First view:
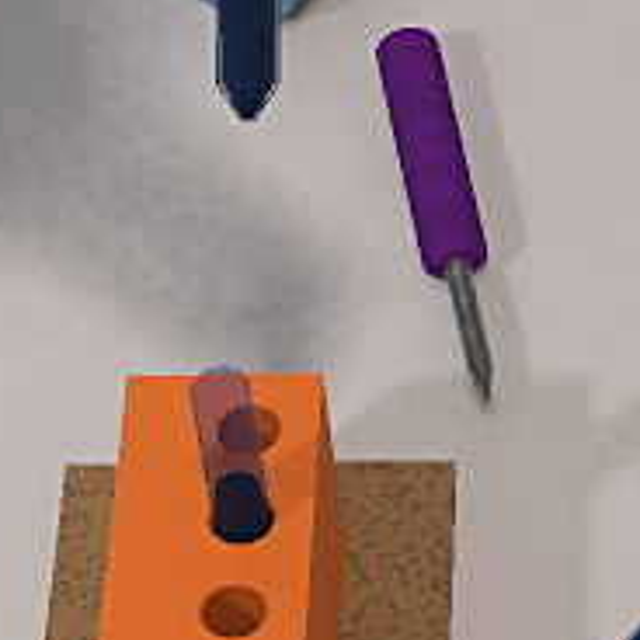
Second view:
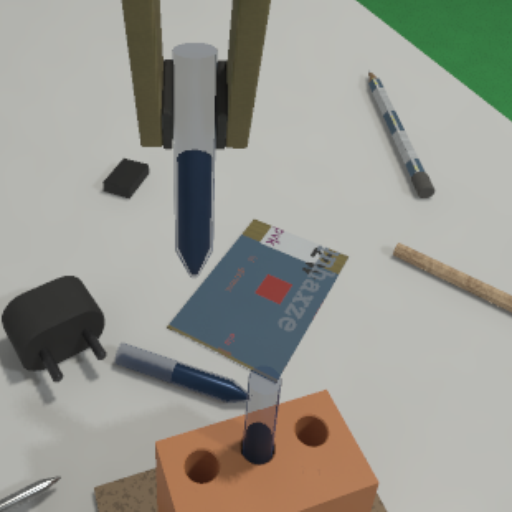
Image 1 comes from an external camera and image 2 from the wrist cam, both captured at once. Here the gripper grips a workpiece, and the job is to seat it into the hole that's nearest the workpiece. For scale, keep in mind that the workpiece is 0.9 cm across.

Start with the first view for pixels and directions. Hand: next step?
Tilt the workpiece's upper end 5° left and 2° away from the camera, pivoting on its leading end. Shift the workpiece 6.9 mm left. Then slide it straight in.
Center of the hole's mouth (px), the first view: (249, 427)
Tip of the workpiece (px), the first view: (247, 118)
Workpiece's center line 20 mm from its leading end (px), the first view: (247, 22)
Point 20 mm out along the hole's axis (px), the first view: (236, 347)
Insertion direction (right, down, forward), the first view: [0.04, 0.61, 0.79]
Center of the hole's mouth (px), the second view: (201, 465)
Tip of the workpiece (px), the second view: (194, 275)
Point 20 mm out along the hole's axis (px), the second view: (202, 424)
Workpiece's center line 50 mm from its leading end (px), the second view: (194, 86)
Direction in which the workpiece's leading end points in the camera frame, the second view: [-0.01, 0.90, 0.45]
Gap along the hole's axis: 70.9 mm
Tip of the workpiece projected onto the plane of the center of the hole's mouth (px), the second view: (191, 444)
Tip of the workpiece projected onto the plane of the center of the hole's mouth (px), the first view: (292, 423)
